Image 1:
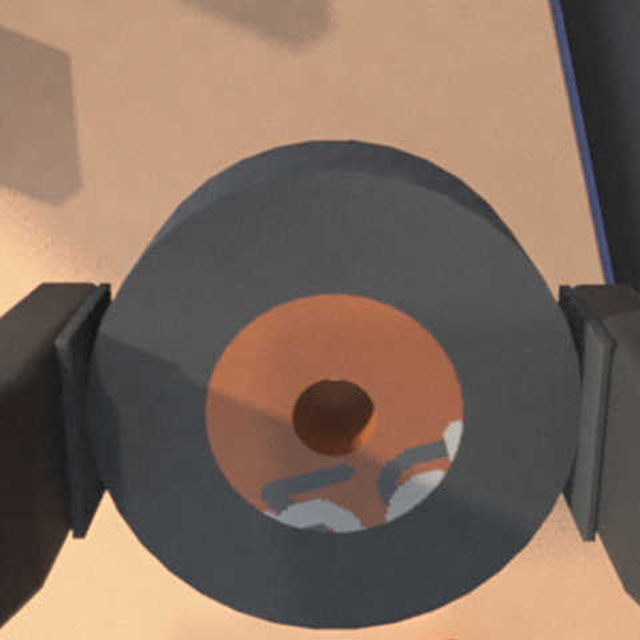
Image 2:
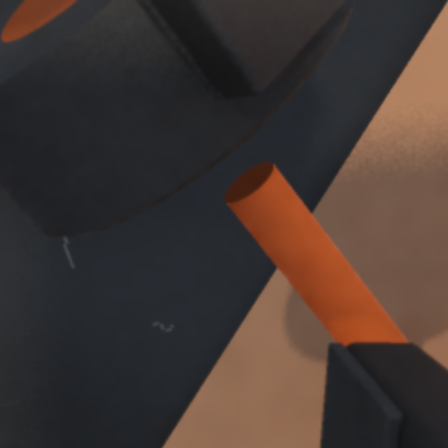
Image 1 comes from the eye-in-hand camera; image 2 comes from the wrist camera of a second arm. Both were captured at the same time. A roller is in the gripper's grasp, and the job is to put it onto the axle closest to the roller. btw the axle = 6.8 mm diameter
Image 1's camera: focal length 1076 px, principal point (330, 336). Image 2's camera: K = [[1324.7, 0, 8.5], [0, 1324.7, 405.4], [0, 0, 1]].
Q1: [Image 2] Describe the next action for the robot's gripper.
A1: It's lined up and straight, so guide it straight on.
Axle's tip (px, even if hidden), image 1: (334, 313)
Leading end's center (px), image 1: (334, 346)
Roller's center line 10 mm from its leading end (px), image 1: (334, 380)
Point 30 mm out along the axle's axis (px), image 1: (334, 413)
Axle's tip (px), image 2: (248, 182)
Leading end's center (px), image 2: (188, 104)
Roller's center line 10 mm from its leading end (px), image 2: (135, 35)
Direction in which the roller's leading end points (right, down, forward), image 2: [0.64, 0.67, 0.38]
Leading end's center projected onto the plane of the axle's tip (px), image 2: (248, 182)
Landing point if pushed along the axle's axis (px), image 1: (334, 313)
